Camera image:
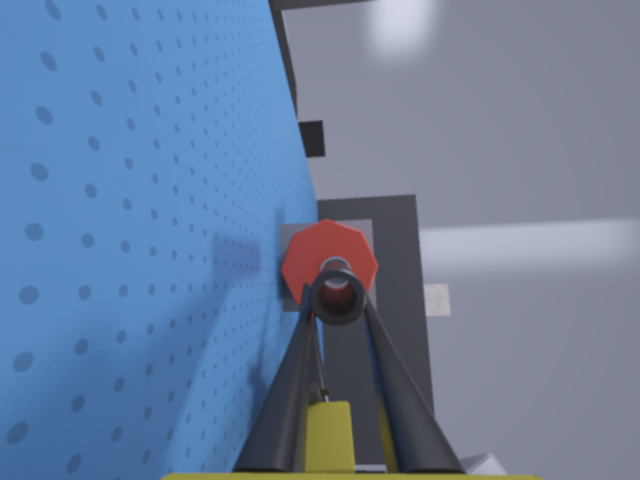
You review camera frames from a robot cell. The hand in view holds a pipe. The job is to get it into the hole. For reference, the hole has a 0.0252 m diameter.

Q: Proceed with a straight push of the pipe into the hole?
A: Yes. It's lined up and straight, so guide it straight in.
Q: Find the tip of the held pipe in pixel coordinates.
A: [336, 278]
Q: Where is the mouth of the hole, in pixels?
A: [335, 272]
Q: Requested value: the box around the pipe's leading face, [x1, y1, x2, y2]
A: [319, 261, 353, 295]
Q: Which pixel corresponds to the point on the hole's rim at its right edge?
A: [349, 272]
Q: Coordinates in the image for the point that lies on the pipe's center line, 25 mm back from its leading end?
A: [336, 282]
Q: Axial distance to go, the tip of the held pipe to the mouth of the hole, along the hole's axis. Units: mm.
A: Can't tell exactly when looking along the axis: about 51 to 79 mm. A look from the side would settle it.
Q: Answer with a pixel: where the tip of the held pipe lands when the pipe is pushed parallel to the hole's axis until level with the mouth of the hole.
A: [335, 272]
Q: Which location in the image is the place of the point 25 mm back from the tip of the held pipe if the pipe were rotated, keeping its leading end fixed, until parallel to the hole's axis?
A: [336, 282]
